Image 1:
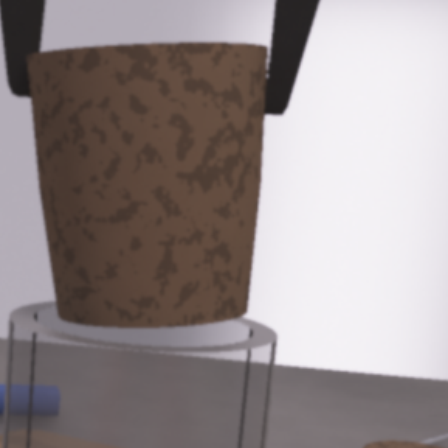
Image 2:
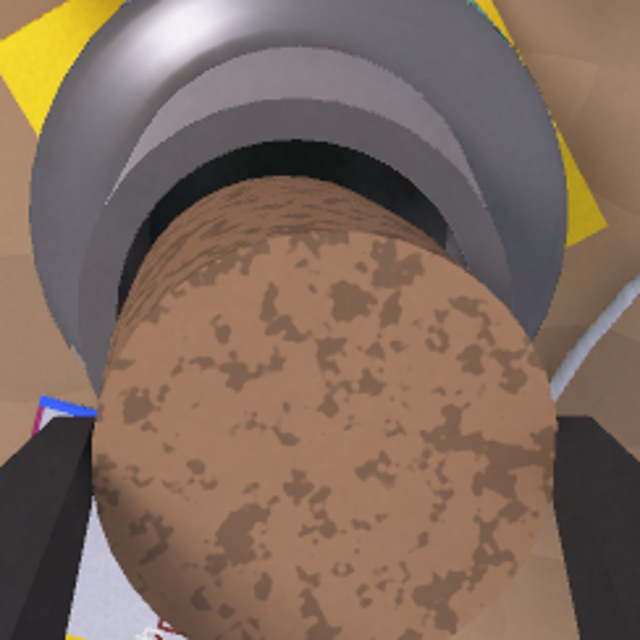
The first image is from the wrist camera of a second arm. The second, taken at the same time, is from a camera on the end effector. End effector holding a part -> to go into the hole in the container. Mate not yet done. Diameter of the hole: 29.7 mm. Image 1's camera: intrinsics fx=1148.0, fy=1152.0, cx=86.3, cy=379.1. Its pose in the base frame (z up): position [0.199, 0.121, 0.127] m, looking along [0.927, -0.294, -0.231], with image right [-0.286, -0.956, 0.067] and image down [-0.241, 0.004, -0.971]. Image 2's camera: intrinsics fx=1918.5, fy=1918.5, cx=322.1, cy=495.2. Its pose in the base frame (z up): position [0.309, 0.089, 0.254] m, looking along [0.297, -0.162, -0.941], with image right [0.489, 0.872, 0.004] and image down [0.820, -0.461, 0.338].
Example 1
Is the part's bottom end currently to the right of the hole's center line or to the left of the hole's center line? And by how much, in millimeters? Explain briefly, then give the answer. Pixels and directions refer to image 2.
Leading end at [282, 330], hole at [295, 318]
Gap along the axis ≈ 1.5 mm
Pushed straight in, it lands at [282, 326]
Its miss has a component of 12.6 px left
Scale that way ≈ 12.03 px/mm
Offset = 12.6 / 12.03 = 1.0 mm
=> Left, 1.0 mm
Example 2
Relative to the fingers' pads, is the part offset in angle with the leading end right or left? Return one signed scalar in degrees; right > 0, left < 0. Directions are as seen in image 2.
-6
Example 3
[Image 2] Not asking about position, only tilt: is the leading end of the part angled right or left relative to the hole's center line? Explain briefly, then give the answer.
Leading end at [282, 330]
30 mm back along its center line: [321, 444]
If it were straight, that would be at [275, 444]
The difference has a component of 45.8 px right
At about 14.75 px/mm, that's 45.8 / 14.75 = 3.1 mm
Its back end leans asin(3.1 / 30) = 6° that way, so its leading end points left
=> Left
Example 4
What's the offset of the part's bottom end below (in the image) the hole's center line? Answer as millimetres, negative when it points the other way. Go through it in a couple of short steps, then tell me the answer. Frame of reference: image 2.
Leading end at [282, 330], hole at [295, 318]
Gap along the axis ≈ 1.5 mm
Pushed straight in, it lands at [282, 326]
Its miss has a component of 7.4 px toward the bottom of the picture
Scale that way ≈ 11.69 px/mm
Offset = 7.4 / 11.69 = 0.6 mm
=> 0.6
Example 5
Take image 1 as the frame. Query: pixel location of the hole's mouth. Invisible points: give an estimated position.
[143, 323]
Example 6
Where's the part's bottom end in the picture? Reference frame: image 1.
[152, 312]
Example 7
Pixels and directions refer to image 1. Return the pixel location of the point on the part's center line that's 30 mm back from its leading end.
[147, 83]
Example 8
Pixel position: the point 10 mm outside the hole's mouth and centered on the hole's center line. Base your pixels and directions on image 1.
[149, 249]
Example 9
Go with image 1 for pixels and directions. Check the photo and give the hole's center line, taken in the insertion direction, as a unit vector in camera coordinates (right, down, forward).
[-0.07, 0.97, 0.23]
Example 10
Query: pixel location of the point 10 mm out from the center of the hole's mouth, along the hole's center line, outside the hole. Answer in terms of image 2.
[294, 350]
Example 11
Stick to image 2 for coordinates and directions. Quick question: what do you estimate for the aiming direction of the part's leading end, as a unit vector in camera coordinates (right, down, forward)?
[-0.11, -0.34, 0.93]
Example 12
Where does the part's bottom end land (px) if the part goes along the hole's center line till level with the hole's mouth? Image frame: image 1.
[151, 323]
